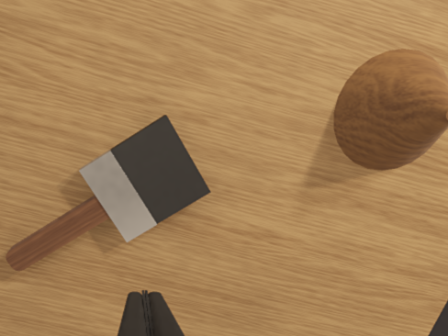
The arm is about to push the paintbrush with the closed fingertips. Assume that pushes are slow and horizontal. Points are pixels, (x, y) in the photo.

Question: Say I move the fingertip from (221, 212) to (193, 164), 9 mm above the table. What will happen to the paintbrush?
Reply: It slides, and turns counterclockwise by about 15° (seen from above).
